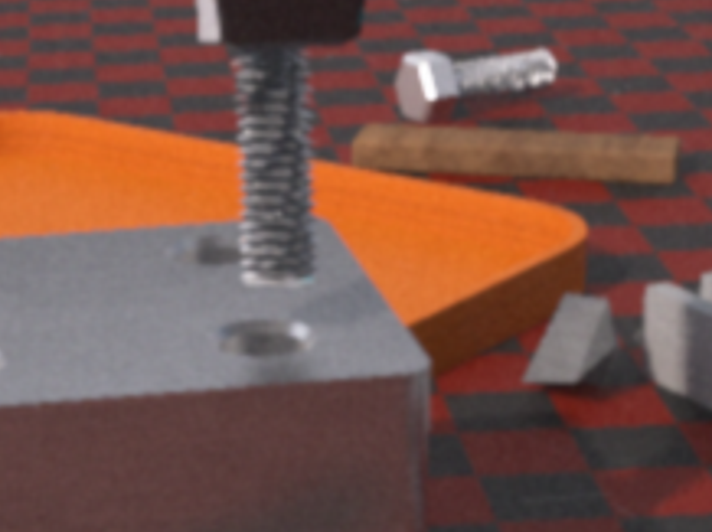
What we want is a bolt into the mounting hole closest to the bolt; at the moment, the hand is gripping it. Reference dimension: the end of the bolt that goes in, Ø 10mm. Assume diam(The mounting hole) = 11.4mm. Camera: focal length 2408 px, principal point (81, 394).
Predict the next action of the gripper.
Swing the bolt's back end 11 degrees closer to the camera, pivoting on its bottom. Move the bolt 2.4 mm left and 2.1 mm closer to the camera. Then guide it straight in.
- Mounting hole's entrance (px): (262, 337)
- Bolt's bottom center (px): (281, 281)
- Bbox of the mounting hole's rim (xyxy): [218, 323, 307, 353]
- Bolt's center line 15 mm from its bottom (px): (276, 163)
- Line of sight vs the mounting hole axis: 70 degrees
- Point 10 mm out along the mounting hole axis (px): (261, 263)
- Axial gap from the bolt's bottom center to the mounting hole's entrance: 6.9 mm
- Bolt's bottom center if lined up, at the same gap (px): (261, 286)
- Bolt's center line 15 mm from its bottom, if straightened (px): (279, 167)
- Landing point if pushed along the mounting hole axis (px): (281, 331)
